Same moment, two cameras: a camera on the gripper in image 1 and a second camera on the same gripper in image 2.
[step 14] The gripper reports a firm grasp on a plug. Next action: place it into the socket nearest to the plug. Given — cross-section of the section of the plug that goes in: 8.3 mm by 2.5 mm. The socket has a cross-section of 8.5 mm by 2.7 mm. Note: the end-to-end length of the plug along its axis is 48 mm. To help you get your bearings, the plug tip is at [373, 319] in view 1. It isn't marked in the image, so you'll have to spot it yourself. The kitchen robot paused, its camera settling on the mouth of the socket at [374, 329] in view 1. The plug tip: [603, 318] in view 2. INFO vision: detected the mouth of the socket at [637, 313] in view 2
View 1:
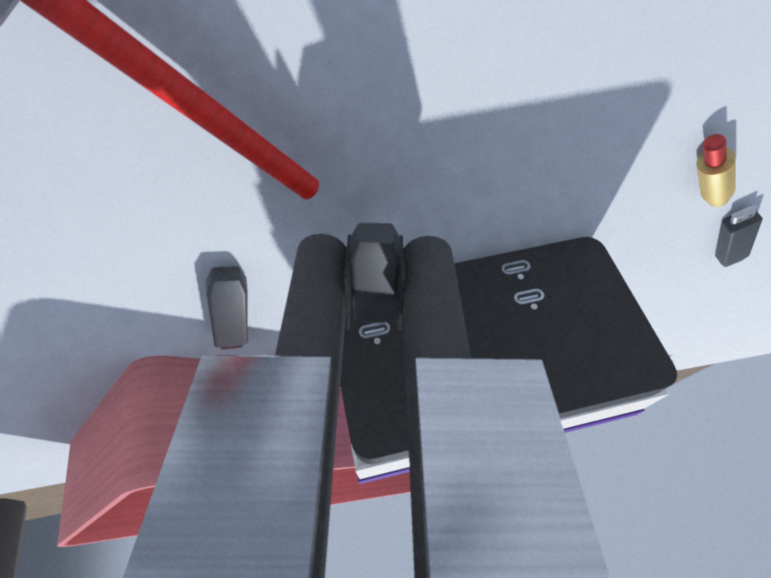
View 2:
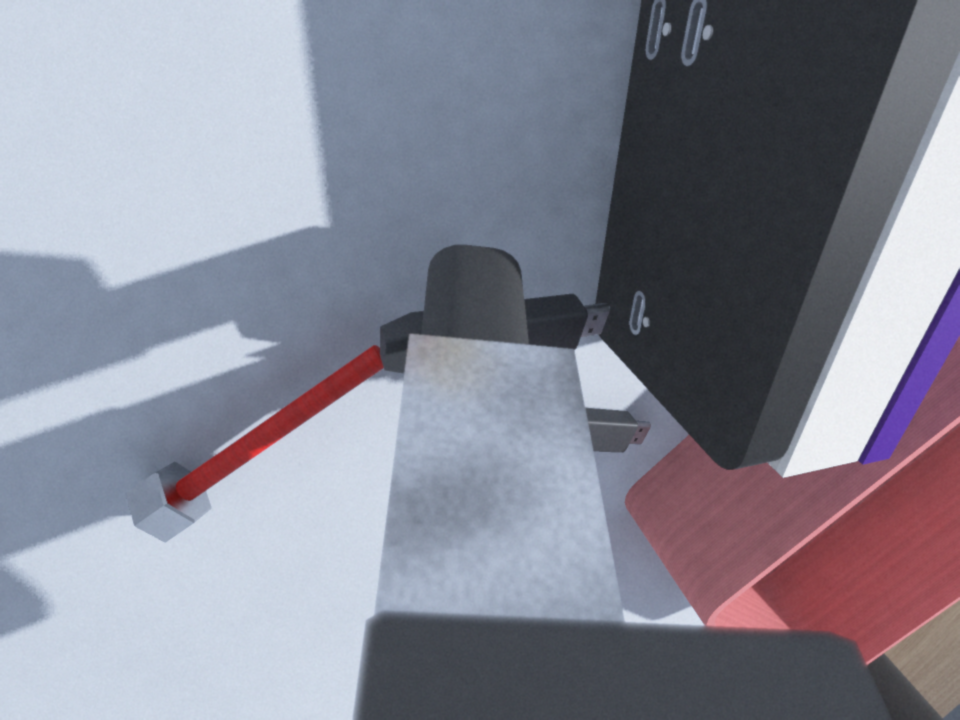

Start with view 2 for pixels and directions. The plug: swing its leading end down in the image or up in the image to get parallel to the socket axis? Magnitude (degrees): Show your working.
Leading end at [603, 318]
30 mm back along its center line: [473, 336]
If it were straight, that would be at [470, 335]
The difference has a component of 1.3 px down in the image
At about 4.97 px/mm, that's 1.3 / 4.97 = 0.3 mm
Its tail end leans asin(0.3 / 30) = 1° that way, so its leading end points up in the image
Final answer: down, 1°
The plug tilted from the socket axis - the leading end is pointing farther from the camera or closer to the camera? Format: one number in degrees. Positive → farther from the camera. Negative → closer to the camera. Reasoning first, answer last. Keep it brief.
If it were straight, the plug would be seen about 63° from end-on
It's seen about 58° from end-on
Its tail end leans 63 - 58 = 5° closer to the camera, so its leading end points farther from the camera
Final answer: 5
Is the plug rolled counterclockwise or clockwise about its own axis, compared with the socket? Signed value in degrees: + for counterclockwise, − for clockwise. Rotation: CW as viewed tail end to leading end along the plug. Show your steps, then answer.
Across its leading end, its midline runs from [598, 332] to [609, 304]
Matched to the socket, that would run from [600, 335] to [606, 301]
So it's rolled about 13° clockwise
Final answer: -13
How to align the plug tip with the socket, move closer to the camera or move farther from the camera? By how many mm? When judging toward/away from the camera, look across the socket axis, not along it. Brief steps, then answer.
View 2: leading end at [603, 318], socket at [637, 313]
View 1: leading end at [373, 319], socket at [374, 329]
Let g be the gap along the axis, d the offset away from view 2's camera, and s the offset downward in view 2
s ≈ 0.3 mm
In view 2 it looks 7.1 mm out along the axis: 0.86 g + 0.51 d = 7.1
In view 1 it looks 0.1 mm across the axis (right is positive): -0.62 d - 0.78 s = 0.1
Solving: g = 8.6 mm, d = -0.5 mm
Final answer: farther, 0.5 mm
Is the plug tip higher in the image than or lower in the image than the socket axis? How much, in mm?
lower, 0.3 mm
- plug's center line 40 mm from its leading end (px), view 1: [375, 252]
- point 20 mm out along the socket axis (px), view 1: [371, 300]
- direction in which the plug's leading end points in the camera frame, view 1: [-0.03, 0.45, 0.89]
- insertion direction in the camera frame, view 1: [0.02, 0.50, 0.86]
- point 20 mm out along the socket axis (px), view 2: [553, 323]
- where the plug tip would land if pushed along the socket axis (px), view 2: [638, 314]
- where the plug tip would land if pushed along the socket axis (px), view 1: [375, 331]
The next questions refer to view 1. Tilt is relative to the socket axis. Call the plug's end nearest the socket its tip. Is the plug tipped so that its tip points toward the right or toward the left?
Its tip points toward the left.
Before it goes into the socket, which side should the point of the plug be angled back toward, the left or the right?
It should be angled back toward the right.
